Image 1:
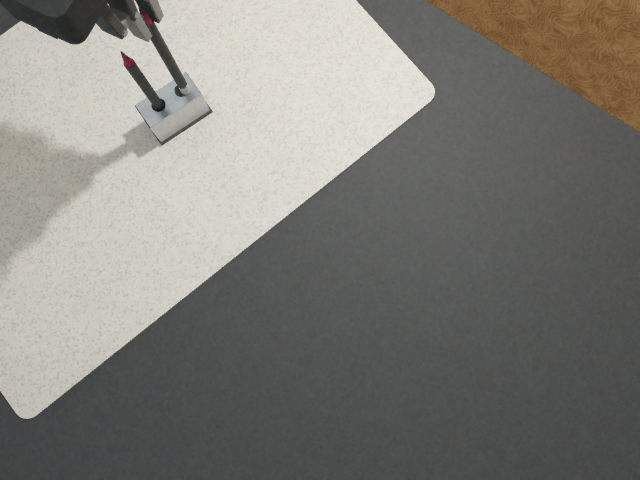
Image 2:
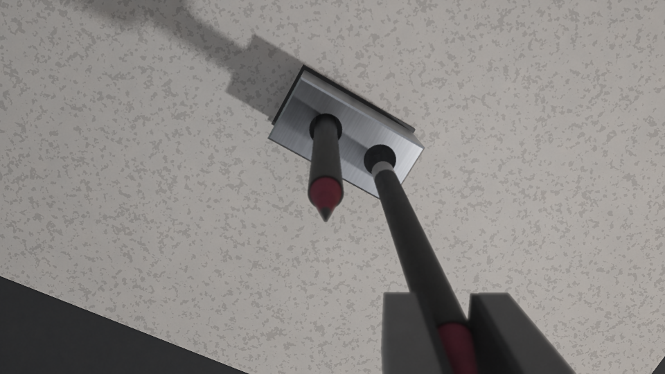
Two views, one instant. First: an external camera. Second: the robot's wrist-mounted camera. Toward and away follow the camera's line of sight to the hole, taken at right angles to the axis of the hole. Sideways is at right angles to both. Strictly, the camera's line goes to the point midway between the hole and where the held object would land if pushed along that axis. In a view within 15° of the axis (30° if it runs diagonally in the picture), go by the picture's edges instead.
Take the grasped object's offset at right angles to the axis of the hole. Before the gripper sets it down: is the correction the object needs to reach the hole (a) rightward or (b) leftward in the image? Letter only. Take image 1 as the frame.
b
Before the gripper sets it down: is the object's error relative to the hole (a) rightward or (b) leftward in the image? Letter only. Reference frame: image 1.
a
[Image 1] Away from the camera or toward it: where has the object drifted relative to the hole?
Toward it
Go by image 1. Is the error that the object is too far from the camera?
No
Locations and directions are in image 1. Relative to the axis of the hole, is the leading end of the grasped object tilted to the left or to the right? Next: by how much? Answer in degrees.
0 deg
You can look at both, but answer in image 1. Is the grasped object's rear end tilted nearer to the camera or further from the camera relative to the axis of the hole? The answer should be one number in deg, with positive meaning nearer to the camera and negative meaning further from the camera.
0
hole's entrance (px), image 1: [181, 90]
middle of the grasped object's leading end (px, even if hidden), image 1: [185, 90]
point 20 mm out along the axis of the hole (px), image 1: [176, 80]
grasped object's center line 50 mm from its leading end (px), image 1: [171, 65]
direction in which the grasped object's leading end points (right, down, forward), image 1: [0.01, 0.18, 0.98]
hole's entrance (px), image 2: [379, 160]
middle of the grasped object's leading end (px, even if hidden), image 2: [382, 171]
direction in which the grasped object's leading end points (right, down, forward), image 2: [-0.01, -0.29, 0.96]
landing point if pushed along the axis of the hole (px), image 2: [382, 170]
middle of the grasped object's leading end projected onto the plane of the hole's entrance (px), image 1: [185, 91]
